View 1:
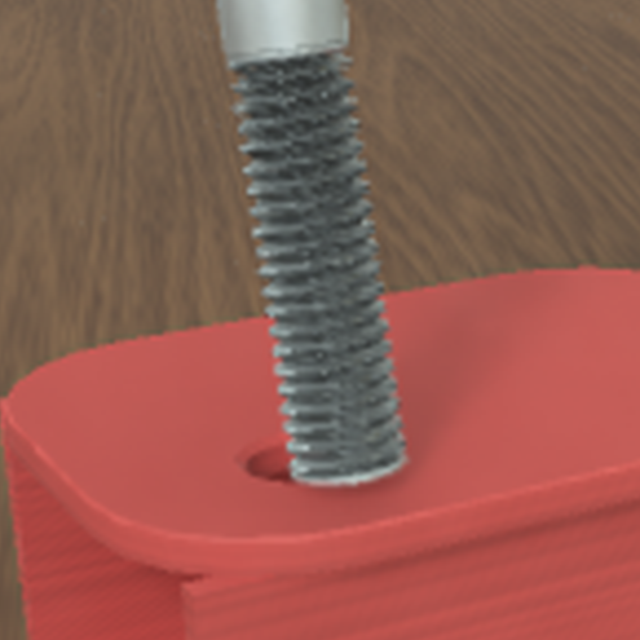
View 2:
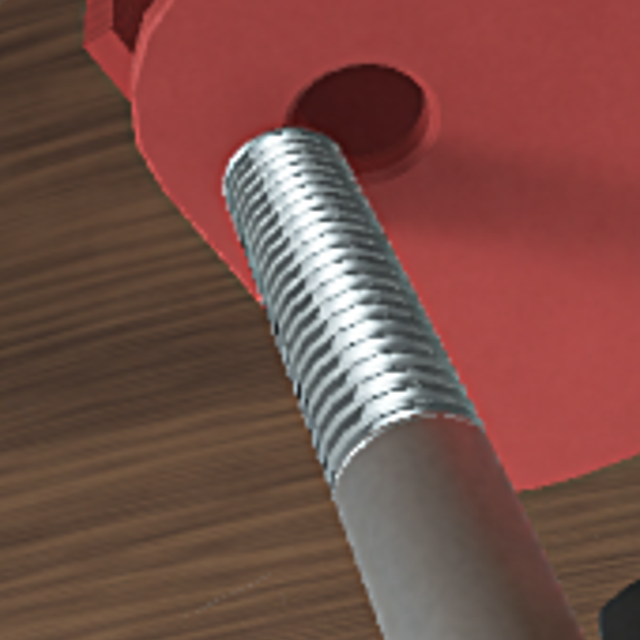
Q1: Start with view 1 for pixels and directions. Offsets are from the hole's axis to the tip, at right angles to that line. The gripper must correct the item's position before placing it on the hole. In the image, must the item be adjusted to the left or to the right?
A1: To the left
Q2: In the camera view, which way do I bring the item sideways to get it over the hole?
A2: To the left
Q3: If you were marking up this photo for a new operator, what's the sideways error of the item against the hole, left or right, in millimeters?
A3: Right, 4 mm
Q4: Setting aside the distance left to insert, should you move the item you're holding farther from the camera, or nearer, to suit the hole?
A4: Farther
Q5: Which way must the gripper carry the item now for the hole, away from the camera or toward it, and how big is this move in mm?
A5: Away from the camera, 8 mm.
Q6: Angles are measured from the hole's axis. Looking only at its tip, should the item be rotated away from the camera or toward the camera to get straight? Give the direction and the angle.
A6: Away from the camera, 7°
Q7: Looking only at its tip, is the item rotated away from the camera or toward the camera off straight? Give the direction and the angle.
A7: Toward the camera, 7°
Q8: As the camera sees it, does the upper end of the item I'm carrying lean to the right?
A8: No
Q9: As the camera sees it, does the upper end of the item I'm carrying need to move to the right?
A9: Yes
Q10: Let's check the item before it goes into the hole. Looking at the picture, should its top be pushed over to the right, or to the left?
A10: Right
